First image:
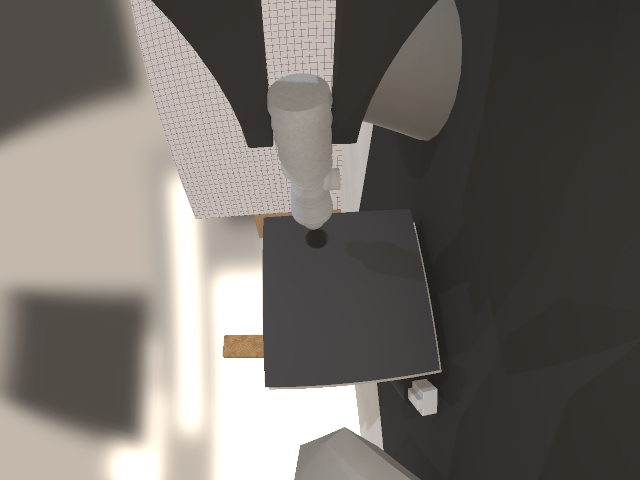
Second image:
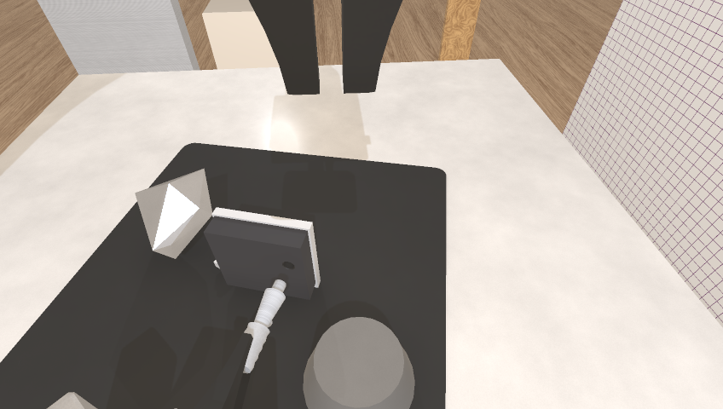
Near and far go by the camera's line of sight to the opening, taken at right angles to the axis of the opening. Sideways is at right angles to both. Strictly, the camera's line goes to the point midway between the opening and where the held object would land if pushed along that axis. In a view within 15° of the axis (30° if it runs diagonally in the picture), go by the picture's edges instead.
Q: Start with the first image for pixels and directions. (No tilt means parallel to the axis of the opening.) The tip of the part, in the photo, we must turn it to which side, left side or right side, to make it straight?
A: left
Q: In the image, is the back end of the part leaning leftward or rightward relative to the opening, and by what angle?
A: Leftward, 2°
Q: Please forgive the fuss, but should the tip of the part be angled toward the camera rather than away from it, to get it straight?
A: Yes
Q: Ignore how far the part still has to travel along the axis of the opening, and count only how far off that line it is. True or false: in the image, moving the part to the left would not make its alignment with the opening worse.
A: False
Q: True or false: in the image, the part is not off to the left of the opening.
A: False
